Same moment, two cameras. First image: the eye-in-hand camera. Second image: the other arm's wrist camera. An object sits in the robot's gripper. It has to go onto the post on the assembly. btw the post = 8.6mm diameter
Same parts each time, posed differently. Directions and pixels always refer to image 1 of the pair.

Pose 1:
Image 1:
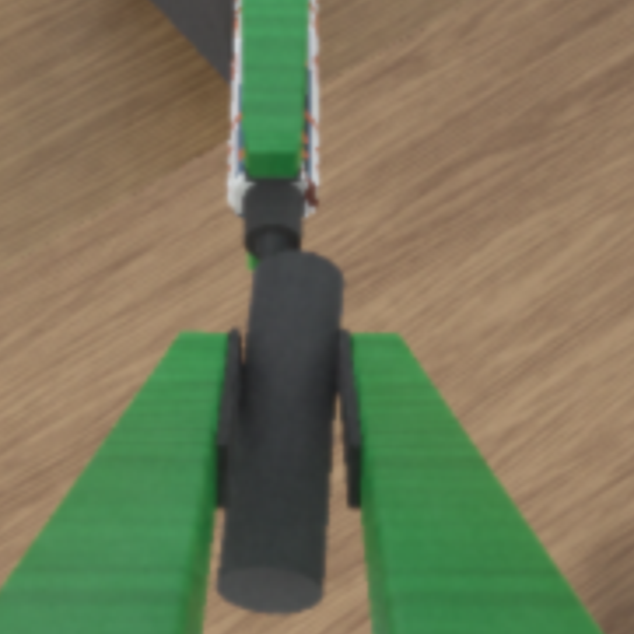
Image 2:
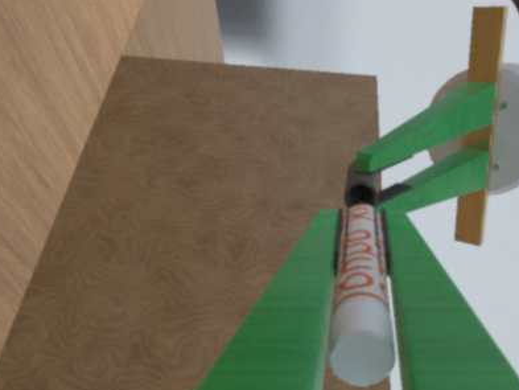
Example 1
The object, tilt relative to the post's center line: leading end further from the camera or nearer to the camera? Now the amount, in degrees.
0°
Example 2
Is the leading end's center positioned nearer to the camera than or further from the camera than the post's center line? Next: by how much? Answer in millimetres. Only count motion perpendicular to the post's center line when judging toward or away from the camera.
Further, 0.4 mm
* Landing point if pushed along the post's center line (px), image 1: (298, 275)
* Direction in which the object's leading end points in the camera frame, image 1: [0.07, -0.83, 0.55]

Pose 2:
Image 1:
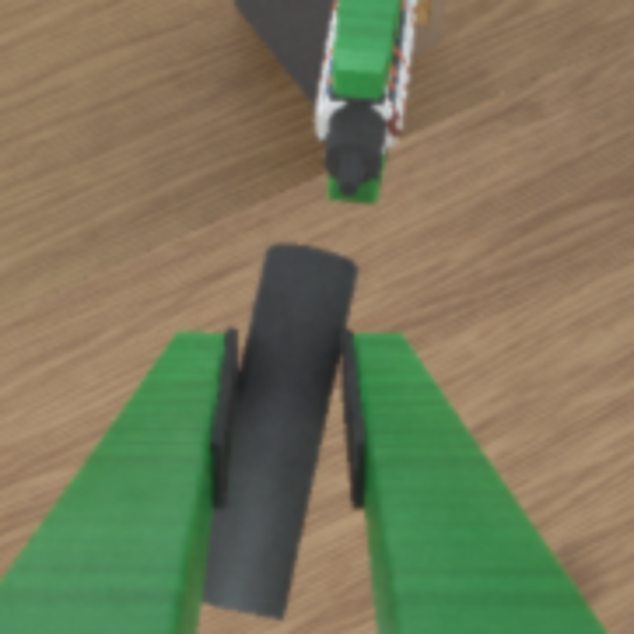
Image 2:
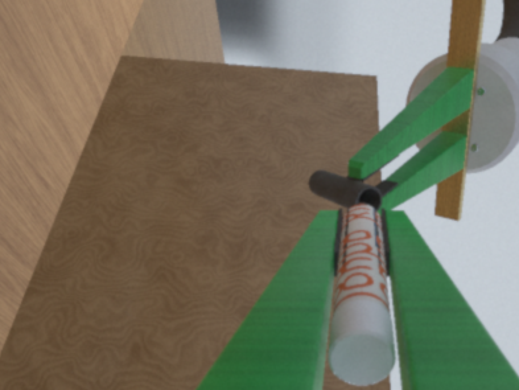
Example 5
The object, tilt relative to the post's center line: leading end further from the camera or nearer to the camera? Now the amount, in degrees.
Nearer, 30°
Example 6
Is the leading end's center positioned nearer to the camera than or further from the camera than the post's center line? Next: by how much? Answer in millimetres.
Nearer, 2.7 mm
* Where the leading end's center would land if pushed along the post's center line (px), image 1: (327, 171)
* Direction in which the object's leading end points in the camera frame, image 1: [0.21, -0.97, 0.12]
